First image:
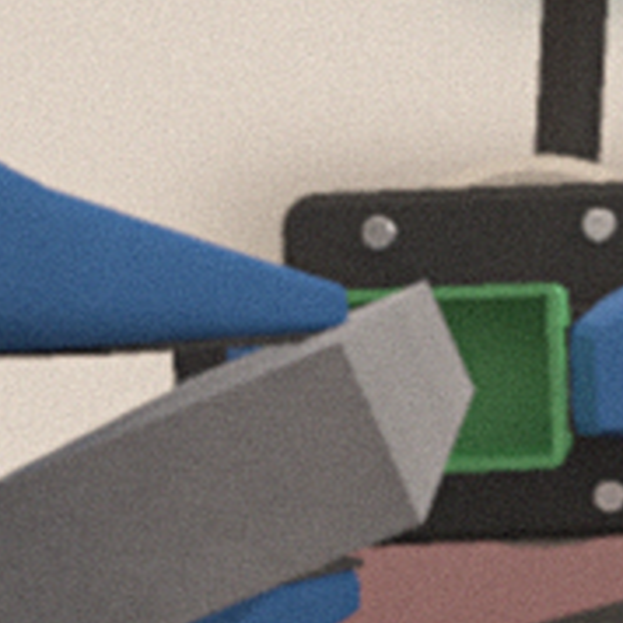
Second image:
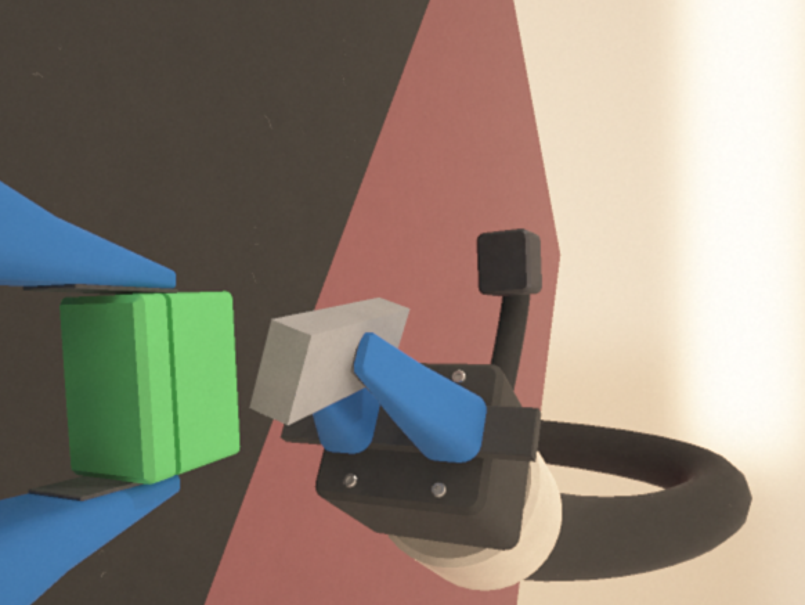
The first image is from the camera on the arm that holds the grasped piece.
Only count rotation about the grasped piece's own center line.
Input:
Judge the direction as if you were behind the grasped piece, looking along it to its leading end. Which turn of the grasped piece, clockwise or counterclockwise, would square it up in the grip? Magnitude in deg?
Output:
clockwise, 20.7 deg
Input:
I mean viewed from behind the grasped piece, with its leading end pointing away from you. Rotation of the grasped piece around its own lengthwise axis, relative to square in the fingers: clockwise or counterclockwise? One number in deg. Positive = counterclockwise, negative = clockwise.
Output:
20.7
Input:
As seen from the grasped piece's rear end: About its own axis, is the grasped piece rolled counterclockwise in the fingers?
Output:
yes
